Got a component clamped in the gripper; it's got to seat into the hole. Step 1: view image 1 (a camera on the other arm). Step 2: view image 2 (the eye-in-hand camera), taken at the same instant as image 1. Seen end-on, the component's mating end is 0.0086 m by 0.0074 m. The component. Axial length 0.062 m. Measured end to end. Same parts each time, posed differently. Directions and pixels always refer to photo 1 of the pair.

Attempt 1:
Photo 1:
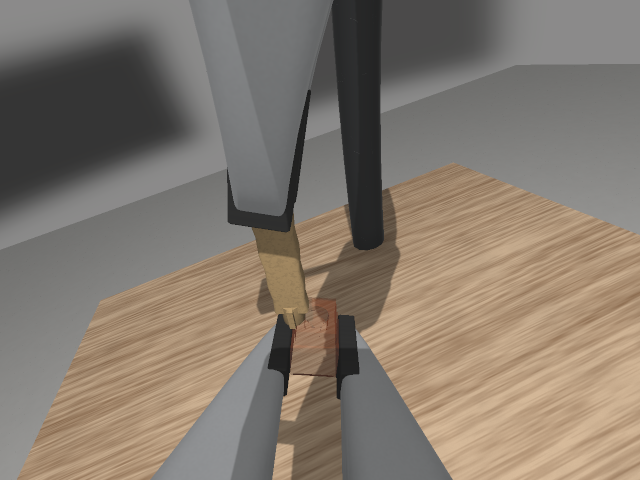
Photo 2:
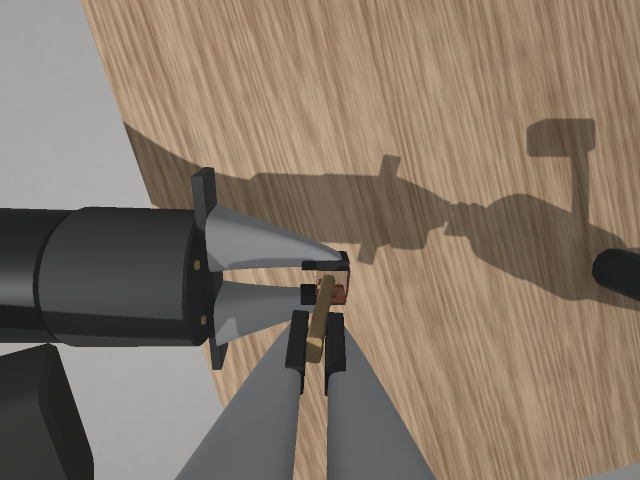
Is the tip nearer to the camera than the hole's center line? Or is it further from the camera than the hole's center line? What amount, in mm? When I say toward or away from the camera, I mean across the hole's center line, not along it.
Nearer, 2.5 mm
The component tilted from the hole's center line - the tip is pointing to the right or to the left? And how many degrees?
Right, 8°
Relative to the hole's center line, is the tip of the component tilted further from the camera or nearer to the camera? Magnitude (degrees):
Further, 5°
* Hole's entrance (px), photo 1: [316, 314]

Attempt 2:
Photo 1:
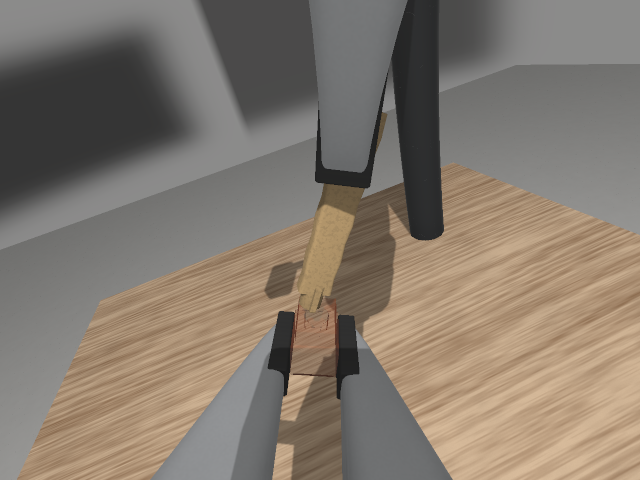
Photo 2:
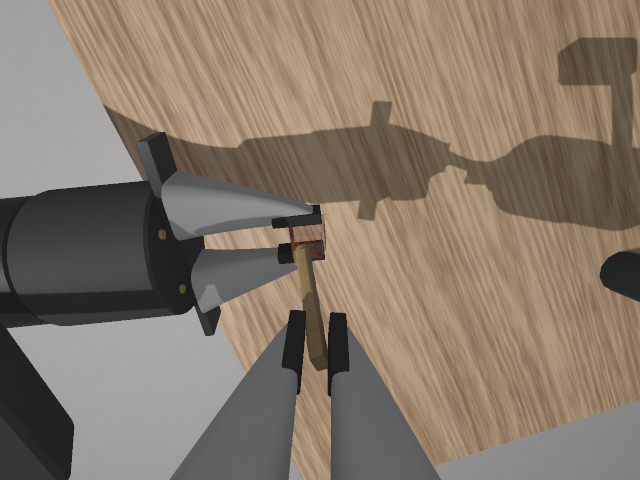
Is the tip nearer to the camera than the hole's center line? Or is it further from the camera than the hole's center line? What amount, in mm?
Nearer, 1.3 mm
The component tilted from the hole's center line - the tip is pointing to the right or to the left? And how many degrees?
Left, 11°
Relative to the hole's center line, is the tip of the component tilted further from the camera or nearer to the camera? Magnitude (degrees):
Nearer, 9°
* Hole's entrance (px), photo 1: [316, 314]

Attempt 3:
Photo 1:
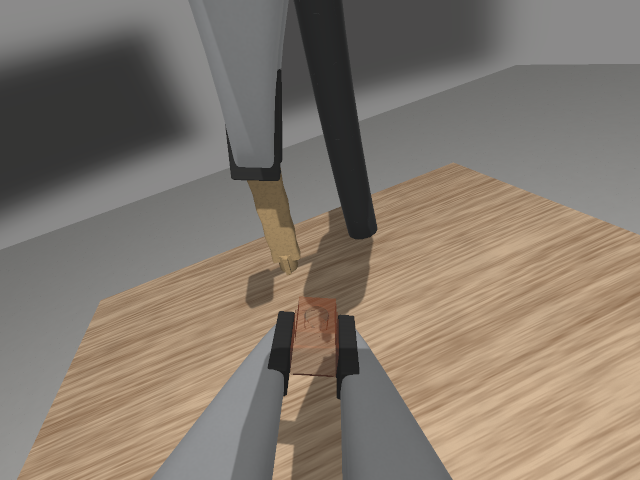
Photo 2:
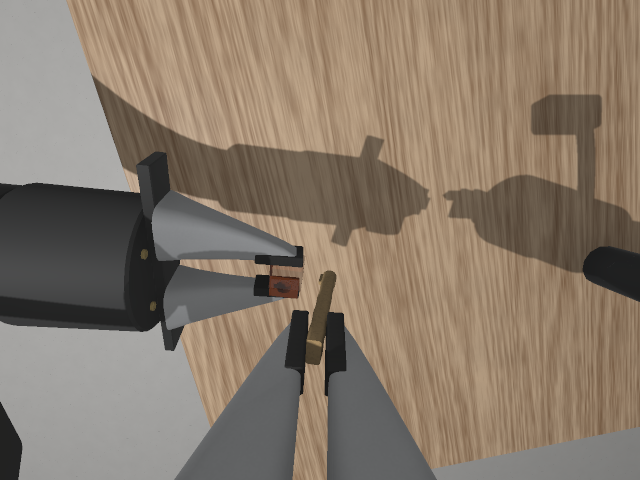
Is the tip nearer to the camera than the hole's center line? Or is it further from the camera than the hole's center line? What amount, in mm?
Further, 24.4 mm
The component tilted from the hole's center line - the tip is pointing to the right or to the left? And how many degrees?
Right, 11°
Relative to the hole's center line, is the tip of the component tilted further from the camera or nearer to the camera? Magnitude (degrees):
Further, 6°
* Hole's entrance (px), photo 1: [316, 314]

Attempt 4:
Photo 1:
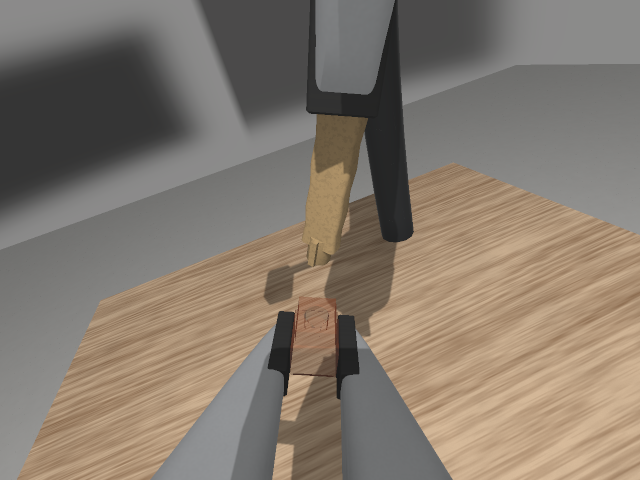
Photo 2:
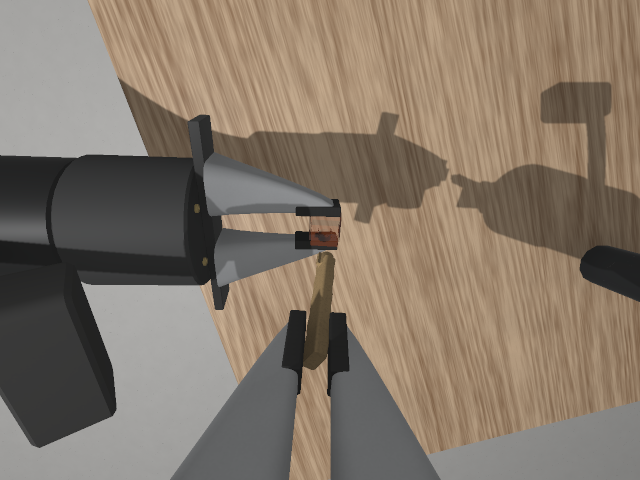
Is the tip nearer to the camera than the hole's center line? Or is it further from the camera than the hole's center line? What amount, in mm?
Further, 1.3 mm
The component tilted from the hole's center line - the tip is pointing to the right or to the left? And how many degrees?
Left, 4°
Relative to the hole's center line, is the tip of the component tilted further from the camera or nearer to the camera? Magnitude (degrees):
Further, 3°
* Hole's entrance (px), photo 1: [316, 314]

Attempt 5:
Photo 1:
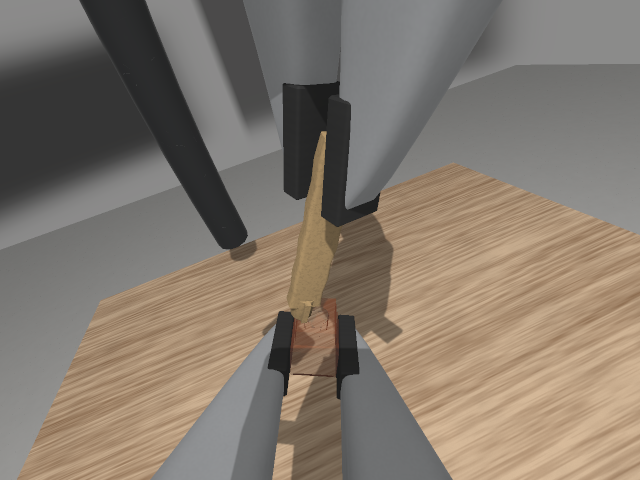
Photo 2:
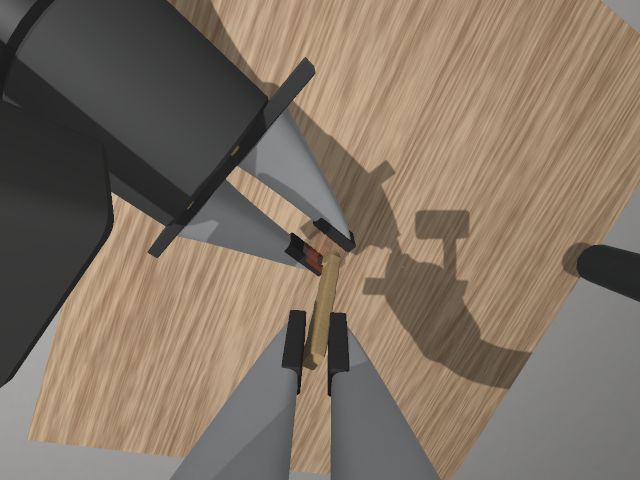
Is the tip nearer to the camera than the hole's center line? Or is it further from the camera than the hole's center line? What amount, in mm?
0.0 mm
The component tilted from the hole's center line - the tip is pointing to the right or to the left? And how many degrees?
Left, 8°
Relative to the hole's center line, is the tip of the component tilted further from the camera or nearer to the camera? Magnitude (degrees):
Further, 2°
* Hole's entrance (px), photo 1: [316, 314]
